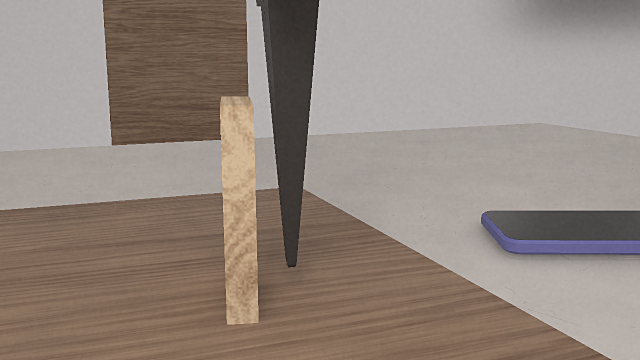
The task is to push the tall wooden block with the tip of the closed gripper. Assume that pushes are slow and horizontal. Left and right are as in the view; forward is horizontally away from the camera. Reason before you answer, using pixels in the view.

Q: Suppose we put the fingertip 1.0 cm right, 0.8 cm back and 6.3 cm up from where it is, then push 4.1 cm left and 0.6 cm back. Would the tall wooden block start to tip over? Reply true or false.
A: Center of mass: (238, 202)
Path: (311, 131) to (216, 133)
The push is 7.5 cm up, and the edge of the base is 0.6 cm past the center of mass.
Tipping takes table friction over about 0.1, and most tables have more.
Answer: true
